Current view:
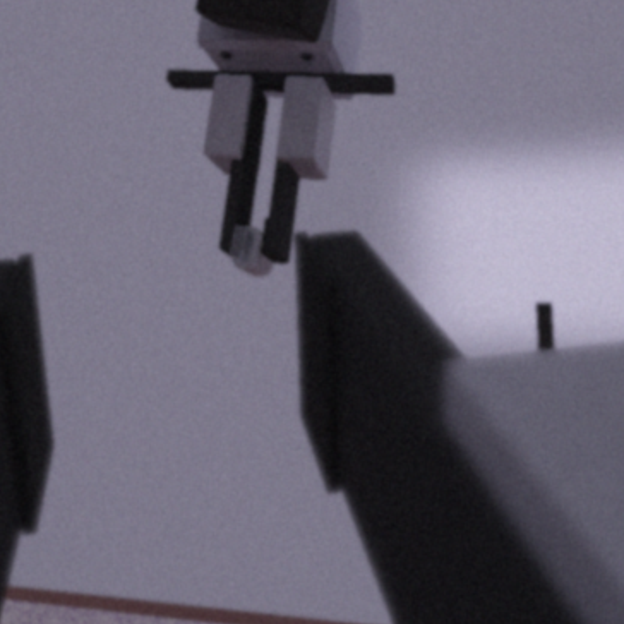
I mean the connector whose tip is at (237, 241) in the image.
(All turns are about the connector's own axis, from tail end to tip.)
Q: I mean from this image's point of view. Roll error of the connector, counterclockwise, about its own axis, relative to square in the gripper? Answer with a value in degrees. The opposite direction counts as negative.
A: -5.1
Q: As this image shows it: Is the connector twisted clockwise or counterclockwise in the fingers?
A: clockwise
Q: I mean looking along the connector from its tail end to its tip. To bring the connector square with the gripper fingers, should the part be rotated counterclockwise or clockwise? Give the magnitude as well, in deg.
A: 5.1° clockwise
